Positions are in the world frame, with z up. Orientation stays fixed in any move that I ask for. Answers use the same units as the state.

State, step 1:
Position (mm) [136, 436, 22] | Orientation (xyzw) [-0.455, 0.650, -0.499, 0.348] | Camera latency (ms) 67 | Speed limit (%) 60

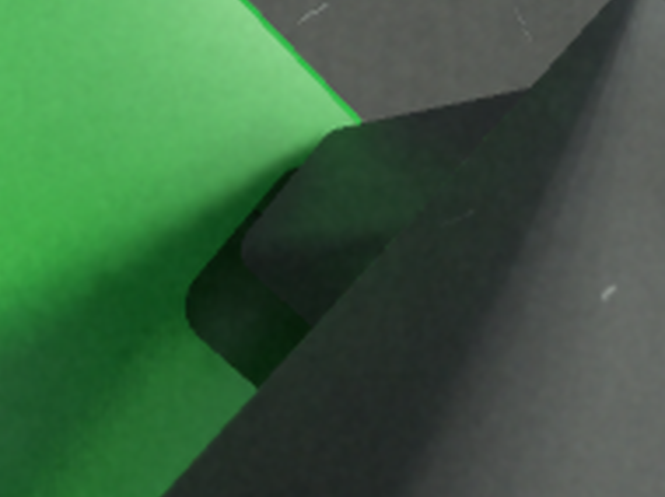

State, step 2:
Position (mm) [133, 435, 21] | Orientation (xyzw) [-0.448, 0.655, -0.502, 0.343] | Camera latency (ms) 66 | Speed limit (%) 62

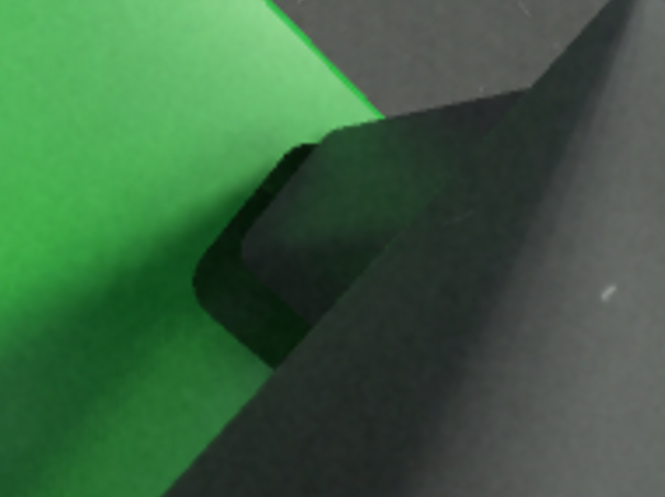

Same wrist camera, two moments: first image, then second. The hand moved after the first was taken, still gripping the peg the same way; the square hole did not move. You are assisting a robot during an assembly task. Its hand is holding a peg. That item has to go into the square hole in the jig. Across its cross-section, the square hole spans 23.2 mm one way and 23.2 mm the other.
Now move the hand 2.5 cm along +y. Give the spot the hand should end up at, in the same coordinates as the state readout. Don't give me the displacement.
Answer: [133, 460, 21]
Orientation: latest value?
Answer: [-0.448, 0.655, -0.502, 0.343]
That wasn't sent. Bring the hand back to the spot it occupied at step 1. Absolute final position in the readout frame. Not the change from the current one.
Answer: [136, 436, 22]
